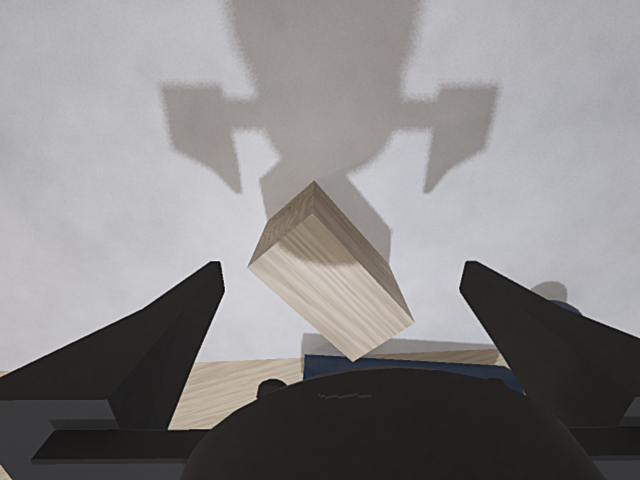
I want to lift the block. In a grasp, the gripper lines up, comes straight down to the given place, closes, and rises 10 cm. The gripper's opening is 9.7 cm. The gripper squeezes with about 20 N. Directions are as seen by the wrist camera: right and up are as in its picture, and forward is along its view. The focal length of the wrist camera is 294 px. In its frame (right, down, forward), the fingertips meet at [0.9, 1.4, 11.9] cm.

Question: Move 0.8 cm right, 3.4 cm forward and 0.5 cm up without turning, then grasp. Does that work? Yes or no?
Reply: Yes

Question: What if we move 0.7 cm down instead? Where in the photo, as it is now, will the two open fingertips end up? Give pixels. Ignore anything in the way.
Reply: [223, 293] and [461, 292]
